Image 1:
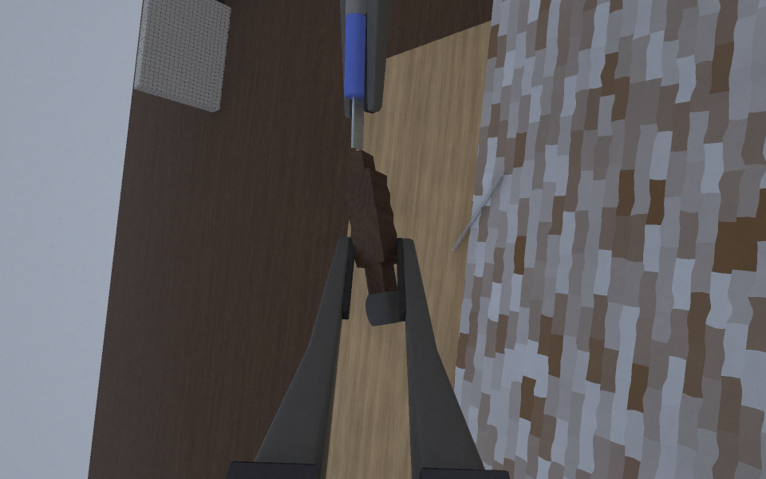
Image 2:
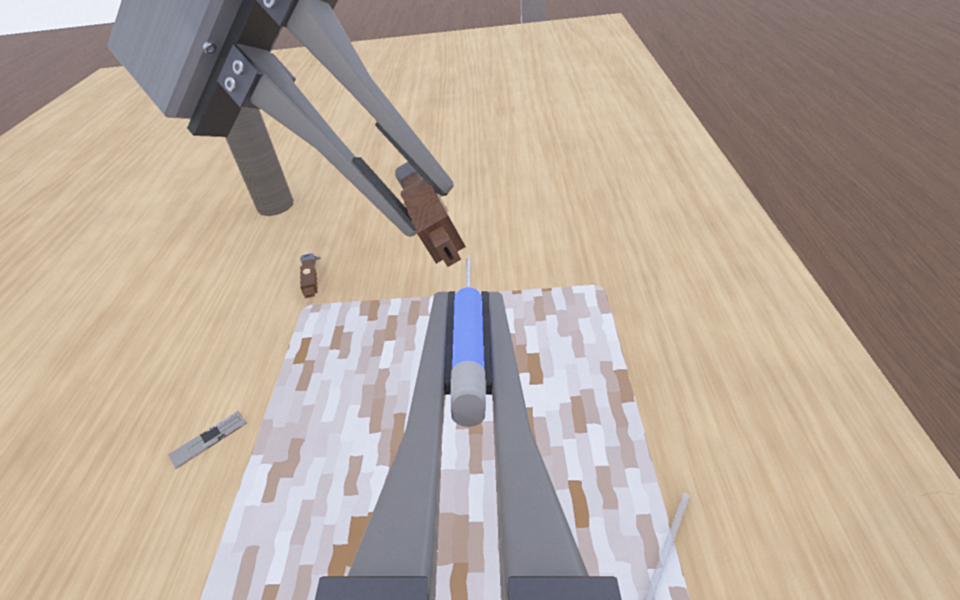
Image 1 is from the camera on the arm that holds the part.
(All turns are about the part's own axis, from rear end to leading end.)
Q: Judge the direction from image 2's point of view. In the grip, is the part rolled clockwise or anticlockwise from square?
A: clockwise
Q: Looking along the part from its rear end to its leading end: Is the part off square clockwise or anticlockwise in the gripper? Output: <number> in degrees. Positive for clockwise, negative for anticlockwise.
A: -29
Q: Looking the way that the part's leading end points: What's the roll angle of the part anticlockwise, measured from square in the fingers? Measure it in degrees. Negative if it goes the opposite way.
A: 29
